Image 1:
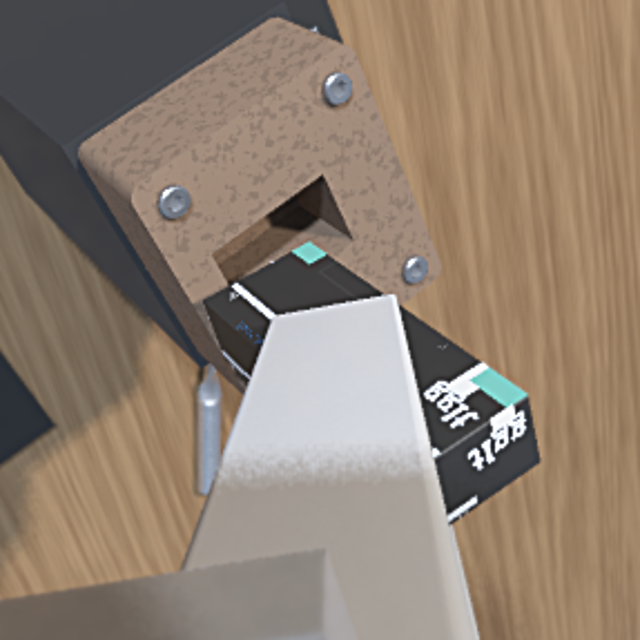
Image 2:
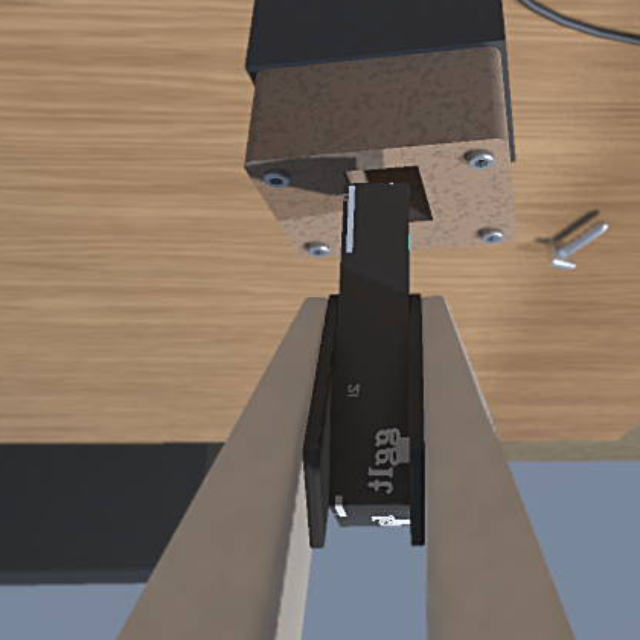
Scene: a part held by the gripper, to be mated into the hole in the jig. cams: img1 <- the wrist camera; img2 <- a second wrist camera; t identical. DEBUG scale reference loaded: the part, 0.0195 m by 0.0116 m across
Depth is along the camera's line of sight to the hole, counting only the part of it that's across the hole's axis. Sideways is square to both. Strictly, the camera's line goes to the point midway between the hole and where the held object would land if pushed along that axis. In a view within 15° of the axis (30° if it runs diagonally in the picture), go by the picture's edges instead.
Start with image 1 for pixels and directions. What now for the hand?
Roll the part 9° counterclockwise, as seen from its tail end. Shift the part 8.5 mm toward the top of the picture and 2.4 mm to the far side. Then slide it straight in.
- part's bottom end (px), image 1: (266, 299)
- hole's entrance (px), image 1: (285, 247)
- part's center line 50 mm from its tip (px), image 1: (459, 458)
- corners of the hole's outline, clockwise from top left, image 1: (211, 254), (323, 173), (354, 240), (248, 319)
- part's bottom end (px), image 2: (378, 208)
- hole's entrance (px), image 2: (390, 197)
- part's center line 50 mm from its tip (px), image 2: (373, 494)
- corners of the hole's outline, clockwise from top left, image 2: (342, 171), (418, 165), (433, 220), (366, 225)
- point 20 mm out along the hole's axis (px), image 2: (389, 289)
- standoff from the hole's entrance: 7.4 mm
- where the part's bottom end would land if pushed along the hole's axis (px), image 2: (379, 175)
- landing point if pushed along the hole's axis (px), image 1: (244, 281)
